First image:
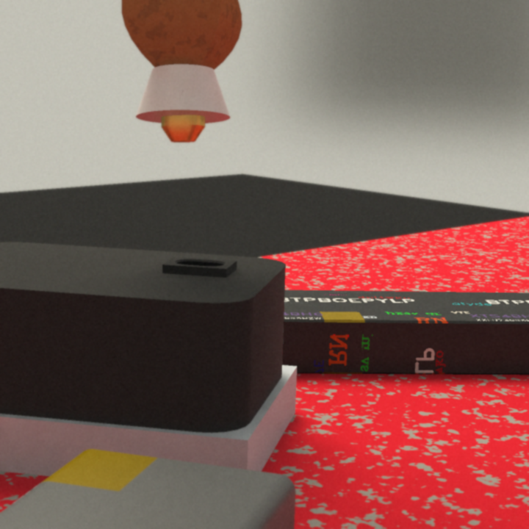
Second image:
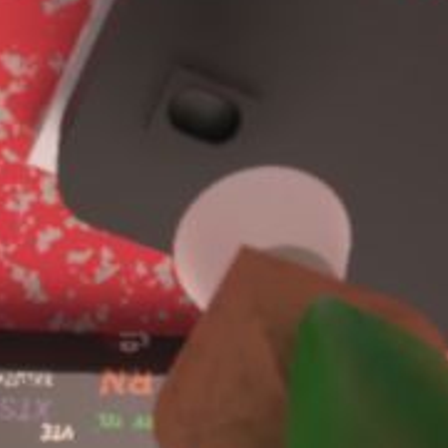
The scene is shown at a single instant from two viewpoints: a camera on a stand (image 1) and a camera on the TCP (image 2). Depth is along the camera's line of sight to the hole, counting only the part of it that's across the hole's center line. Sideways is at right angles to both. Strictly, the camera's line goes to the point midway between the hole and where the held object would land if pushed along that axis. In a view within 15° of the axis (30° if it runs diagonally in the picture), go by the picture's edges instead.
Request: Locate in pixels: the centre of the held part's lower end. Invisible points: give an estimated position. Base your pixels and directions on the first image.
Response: (183, 141)
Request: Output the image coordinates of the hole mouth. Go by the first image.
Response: (200, 262)
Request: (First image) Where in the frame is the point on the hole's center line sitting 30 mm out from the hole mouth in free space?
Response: (203, 123)
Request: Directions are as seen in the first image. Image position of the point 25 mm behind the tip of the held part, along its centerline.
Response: (183, 27)
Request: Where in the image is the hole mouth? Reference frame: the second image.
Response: (205, 116)
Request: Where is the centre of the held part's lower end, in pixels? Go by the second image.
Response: (256, 221)
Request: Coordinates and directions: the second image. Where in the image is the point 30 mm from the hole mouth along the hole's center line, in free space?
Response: (236, 178)
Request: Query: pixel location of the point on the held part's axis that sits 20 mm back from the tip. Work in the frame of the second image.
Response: (285, 327)
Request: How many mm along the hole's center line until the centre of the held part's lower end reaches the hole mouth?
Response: 25.6 mm
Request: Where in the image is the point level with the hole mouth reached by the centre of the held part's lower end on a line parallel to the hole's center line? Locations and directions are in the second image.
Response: (226, 161)
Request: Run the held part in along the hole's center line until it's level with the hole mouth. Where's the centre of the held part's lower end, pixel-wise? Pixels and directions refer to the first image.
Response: (181, 257)
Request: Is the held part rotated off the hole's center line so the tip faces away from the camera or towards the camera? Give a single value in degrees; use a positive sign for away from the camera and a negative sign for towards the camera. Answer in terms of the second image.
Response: -10
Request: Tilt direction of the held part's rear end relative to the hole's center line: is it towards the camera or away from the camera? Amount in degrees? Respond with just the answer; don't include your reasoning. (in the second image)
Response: away, 10°
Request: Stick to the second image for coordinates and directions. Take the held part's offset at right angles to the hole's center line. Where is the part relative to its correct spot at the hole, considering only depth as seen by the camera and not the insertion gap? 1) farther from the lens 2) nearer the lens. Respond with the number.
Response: 1
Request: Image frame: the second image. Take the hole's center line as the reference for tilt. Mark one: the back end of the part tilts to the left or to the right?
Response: left
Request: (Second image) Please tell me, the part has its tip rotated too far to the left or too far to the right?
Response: Too far to the right.
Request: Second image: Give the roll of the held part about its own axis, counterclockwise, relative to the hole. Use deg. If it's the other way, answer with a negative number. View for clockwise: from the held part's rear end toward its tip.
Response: -2
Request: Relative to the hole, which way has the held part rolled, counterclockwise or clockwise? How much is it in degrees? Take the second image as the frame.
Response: clockwise, 2°
